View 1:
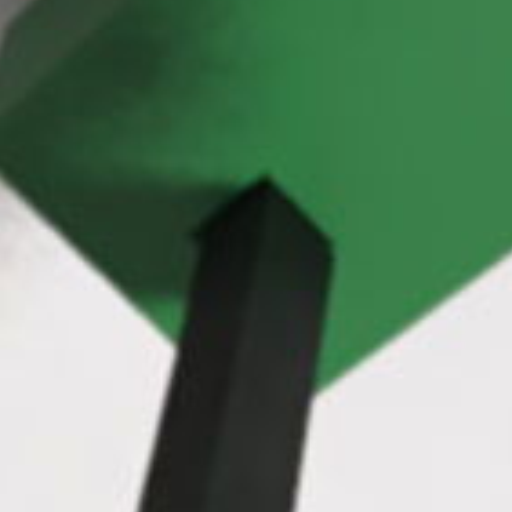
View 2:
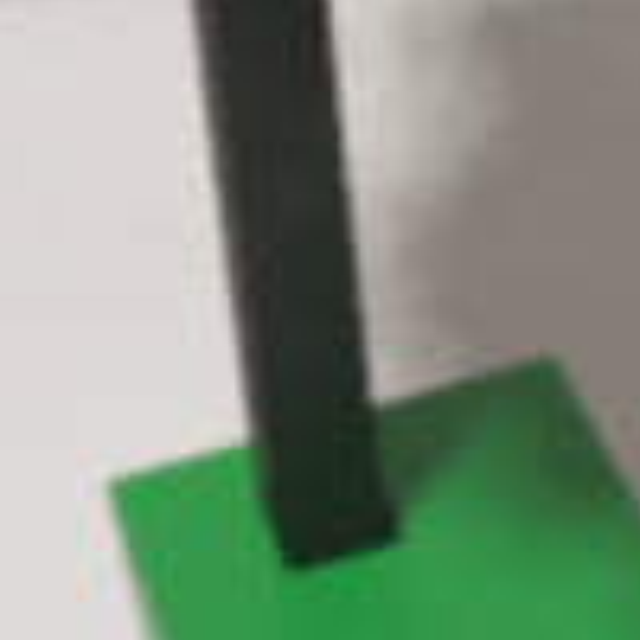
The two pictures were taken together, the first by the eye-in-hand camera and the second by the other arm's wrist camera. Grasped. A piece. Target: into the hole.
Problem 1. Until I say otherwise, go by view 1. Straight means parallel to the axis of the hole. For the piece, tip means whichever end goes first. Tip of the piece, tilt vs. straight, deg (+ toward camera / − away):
-1.6°
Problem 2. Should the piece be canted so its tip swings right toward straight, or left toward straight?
Left
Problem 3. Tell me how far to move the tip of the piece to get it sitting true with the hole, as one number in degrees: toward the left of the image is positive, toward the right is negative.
1.9°
